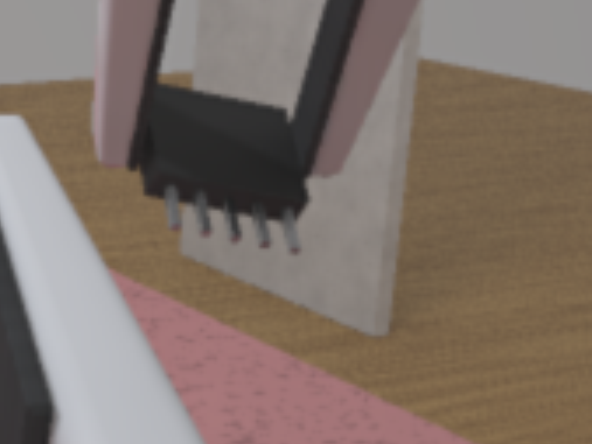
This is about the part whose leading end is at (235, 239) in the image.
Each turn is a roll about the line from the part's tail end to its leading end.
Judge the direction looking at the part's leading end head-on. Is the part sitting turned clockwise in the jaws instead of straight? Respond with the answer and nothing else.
yes
